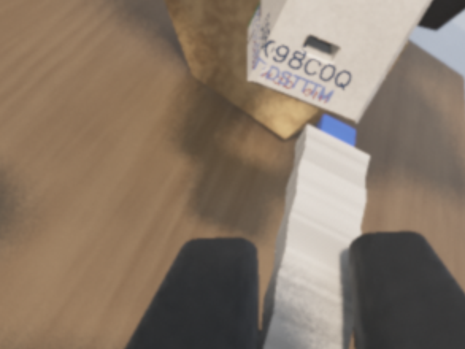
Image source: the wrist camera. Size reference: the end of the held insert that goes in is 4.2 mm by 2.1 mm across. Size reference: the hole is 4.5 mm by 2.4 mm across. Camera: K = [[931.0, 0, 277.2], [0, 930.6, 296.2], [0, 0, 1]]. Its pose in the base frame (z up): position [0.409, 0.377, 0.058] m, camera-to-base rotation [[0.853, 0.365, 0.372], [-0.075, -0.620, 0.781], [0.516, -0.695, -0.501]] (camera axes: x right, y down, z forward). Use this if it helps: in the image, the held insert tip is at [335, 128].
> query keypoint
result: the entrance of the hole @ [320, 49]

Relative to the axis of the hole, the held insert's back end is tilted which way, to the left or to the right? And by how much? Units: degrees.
7° left

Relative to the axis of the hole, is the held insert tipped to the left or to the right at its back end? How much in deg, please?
7° left

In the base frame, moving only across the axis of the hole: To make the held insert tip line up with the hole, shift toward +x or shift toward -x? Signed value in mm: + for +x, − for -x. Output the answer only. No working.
0

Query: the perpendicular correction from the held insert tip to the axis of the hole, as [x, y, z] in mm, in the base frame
[-0.5, 0.1, -0.8]

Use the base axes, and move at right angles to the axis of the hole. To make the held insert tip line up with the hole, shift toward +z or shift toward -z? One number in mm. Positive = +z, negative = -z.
-1

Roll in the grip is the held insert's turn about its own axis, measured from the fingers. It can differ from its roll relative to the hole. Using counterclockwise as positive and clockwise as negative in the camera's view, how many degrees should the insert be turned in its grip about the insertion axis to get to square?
+28°

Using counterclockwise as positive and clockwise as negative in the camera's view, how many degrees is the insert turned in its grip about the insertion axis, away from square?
-28°

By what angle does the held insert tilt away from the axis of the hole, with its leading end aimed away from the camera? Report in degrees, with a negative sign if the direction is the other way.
5

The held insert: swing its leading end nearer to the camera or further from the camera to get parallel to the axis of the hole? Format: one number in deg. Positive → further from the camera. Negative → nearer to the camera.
-5

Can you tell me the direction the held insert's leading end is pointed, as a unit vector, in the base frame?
[0.16, 0.98, 0.12]

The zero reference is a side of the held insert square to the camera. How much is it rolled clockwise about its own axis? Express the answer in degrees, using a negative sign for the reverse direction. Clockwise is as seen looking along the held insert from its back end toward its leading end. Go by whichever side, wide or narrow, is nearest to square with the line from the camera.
21
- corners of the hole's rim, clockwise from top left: [308, 35], [340, 48], [331, 63], [300, 50]
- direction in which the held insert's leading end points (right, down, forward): [0.12, -0.63, 0.76]
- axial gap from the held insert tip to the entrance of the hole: 19 mm
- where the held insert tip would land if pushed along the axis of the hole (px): [327, 46]
